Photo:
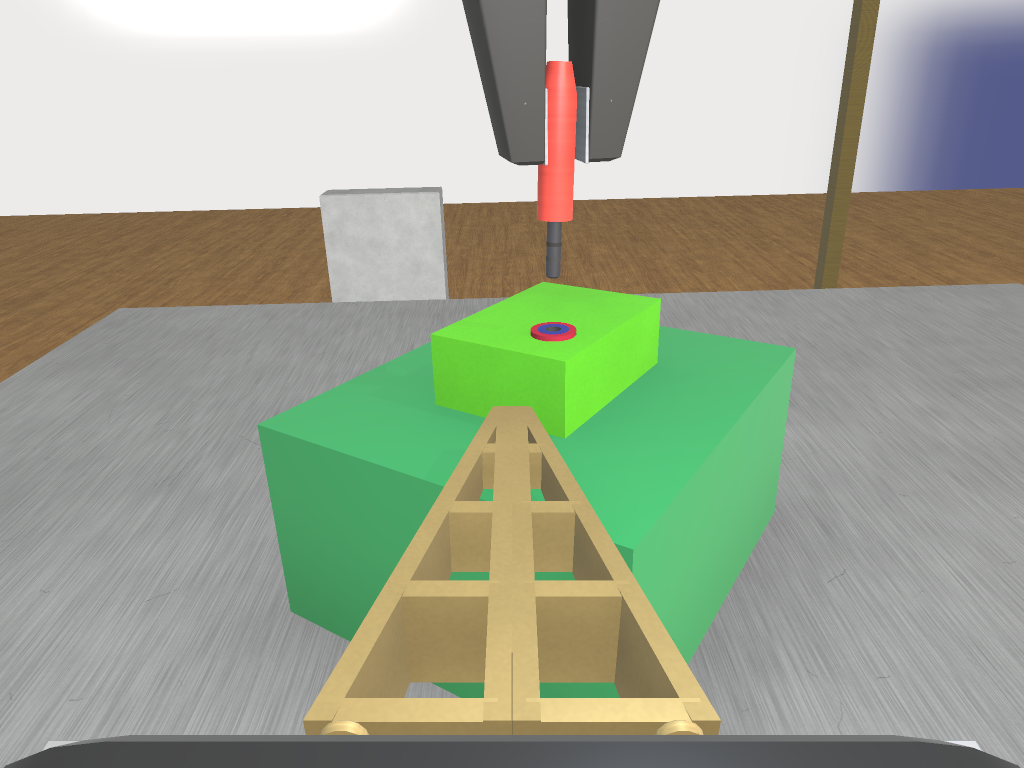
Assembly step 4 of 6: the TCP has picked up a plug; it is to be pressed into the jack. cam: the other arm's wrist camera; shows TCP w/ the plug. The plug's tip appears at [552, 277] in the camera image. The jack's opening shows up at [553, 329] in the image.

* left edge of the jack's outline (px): [545, 329]
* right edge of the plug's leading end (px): [557, 277]
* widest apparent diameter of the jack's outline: 15 px
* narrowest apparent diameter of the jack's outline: 5 px
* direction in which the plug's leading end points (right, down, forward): [-0.01, 0.92, 0.38]
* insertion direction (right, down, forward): [0.03, 0.92, 0.39]
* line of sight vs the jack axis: 71.0°
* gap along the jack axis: 1.3 cm
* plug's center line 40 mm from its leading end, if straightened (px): [552, 100]
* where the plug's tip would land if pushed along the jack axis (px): [553, 328]

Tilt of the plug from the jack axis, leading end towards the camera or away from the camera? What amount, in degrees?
towards, 0.9°
